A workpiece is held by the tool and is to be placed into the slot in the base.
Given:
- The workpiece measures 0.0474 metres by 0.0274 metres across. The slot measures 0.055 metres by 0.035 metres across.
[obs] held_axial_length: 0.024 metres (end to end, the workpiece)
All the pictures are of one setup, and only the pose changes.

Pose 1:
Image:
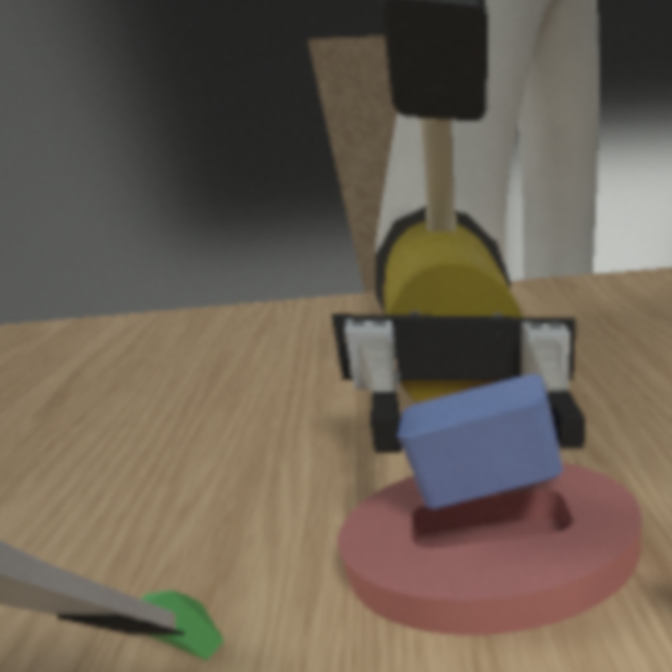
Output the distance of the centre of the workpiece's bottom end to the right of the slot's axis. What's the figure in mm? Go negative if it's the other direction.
3

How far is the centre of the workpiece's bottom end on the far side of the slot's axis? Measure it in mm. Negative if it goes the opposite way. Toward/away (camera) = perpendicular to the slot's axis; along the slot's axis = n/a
3

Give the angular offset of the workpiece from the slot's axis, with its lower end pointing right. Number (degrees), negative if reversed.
10

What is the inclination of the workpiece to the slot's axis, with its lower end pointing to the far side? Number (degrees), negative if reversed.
0

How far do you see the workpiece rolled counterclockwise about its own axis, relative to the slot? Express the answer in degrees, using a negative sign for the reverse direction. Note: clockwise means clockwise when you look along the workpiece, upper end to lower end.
-5
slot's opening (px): (490, 517)
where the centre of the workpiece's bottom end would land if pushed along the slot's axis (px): (498, 512)

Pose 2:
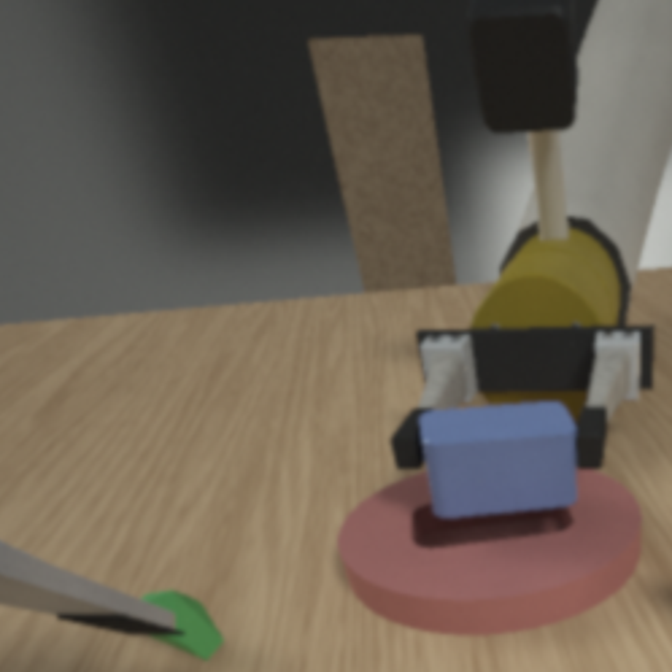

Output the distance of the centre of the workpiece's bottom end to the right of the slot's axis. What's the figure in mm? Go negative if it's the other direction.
5

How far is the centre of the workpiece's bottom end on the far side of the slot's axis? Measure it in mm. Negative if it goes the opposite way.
-1

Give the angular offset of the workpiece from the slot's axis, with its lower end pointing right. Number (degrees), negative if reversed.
-2

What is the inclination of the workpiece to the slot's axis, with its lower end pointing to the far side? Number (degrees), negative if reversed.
1

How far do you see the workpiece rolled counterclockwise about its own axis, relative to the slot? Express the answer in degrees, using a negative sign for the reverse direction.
1
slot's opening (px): (490, 517)
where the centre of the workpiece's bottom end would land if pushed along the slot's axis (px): (506, 517)

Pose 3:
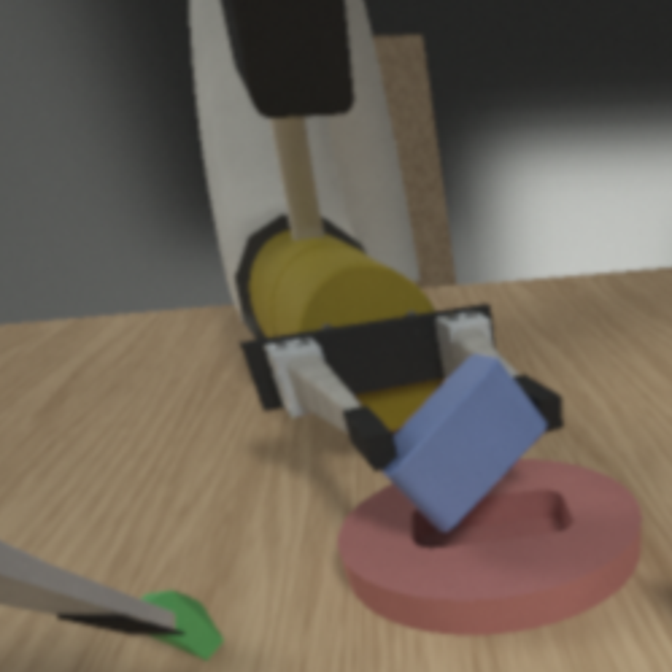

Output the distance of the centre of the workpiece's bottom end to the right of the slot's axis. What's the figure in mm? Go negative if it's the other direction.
0

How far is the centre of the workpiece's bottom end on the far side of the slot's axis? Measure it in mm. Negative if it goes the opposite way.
-5

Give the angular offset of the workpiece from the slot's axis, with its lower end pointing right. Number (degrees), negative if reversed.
33

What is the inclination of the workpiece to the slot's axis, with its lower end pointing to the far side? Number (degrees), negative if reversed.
2

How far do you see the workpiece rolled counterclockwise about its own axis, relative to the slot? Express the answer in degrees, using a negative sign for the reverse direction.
17
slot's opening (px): (490, 517)
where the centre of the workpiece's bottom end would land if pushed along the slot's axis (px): (492, 523)

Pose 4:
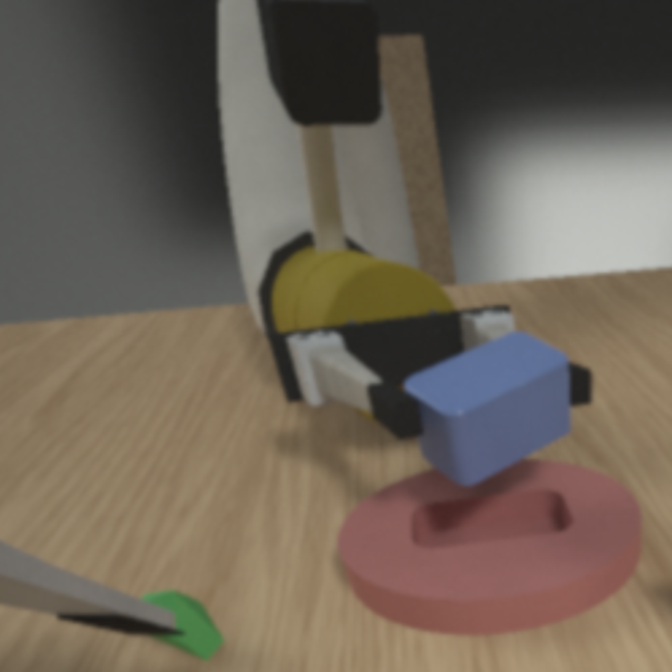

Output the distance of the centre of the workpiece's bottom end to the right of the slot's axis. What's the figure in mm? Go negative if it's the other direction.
6

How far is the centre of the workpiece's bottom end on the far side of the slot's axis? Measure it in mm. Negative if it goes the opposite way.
8

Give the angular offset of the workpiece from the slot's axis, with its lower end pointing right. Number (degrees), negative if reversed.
1

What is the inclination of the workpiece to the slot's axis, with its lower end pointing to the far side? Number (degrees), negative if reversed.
12

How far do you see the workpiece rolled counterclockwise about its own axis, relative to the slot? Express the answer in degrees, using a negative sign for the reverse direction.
30
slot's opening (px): (490, 517)
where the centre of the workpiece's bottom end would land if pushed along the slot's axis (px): (505, 505)

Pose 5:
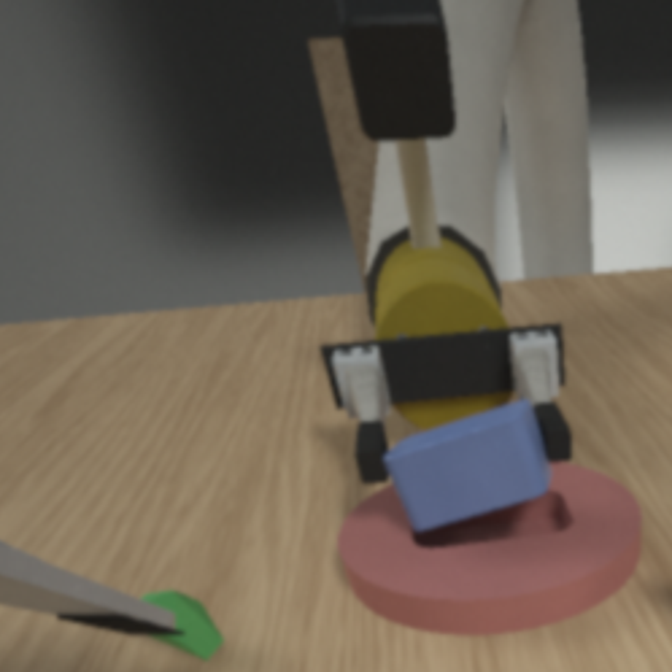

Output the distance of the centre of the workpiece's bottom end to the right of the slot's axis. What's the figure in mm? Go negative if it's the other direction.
-1

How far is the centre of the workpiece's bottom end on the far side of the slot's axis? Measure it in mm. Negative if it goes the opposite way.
-3

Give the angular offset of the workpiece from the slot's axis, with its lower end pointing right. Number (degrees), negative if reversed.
13

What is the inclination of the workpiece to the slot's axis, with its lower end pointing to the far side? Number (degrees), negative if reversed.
-10

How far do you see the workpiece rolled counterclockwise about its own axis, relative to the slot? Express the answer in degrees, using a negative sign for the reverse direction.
-13
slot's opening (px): (490, 517)
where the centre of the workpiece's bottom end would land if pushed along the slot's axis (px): (487, 522)

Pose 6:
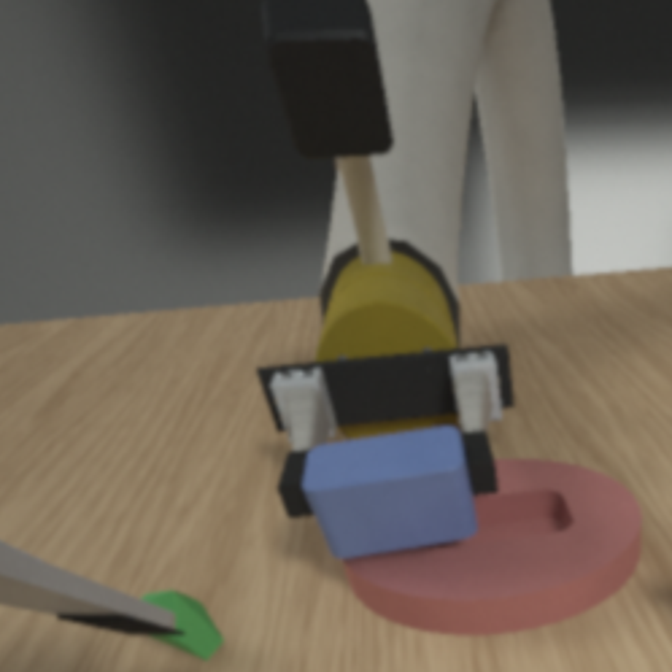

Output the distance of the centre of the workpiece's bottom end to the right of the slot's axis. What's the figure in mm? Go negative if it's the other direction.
-29

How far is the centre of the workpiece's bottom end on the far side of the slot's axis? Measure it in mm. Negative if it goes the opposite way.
-8

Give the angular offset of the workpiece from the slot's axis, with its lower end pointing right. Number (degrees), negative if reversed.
3

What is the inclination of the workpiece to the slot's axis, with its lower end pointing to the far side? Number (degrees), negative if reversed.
6

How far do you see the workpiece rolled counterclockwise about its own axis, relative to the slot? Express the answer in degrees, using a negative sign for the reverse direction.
-2
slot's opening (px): (490, 517)
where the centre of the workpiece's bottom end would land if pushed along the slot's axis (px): (408, 539)

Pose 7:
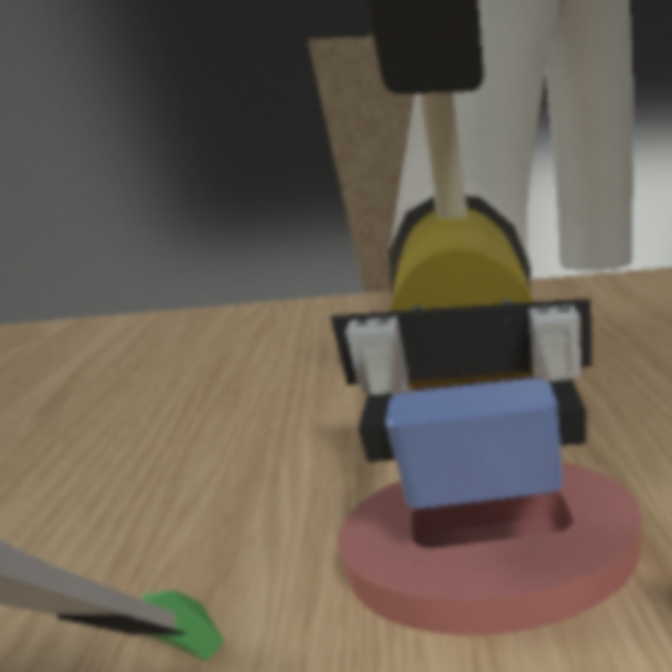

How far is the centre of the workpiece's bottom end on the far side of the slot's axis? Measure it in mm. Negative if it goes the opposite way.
-17

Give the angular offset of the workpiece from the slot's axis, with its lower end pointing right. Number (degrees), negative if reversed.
1

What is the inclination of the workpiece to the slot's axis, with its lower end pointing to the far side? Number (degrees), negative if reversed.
0

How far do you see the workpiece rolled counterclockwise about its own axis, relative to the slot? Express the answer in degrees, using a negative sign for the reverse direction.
-3
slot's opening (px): (490, 517)
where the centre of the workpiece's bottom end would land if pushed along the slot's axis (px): (492, 541)

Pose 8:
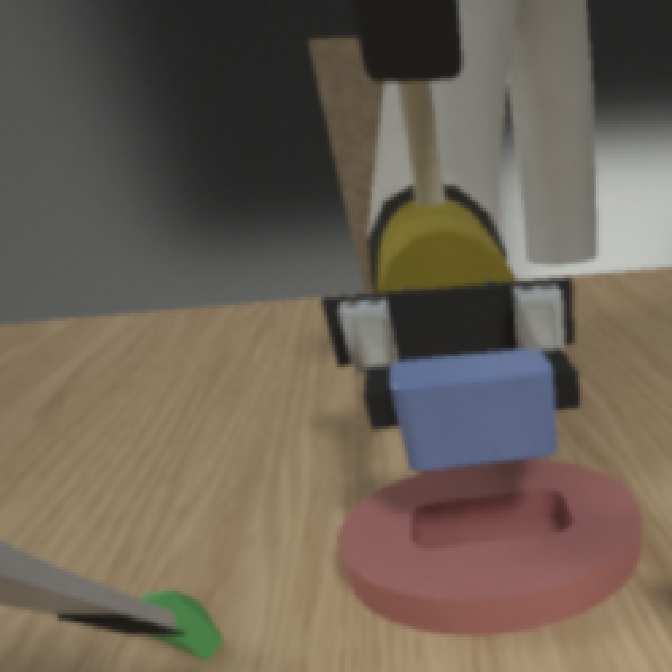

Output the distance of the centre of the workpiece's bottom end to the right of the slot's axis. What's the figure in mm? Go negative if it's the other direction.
0

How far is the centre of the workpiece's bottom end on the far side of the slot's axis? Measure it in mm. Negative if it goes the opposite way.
0

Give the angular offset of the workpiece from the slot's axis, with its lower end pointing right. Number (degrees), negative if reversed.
0

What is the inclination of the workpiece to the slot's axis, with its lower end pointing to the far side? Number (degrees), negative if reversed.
0

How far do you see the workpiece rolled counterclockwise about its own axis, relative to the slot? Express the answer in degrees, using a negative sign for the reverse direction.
0
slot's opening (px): (490, 517)
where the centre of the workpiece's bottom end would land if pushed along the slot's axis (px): (490, 517)
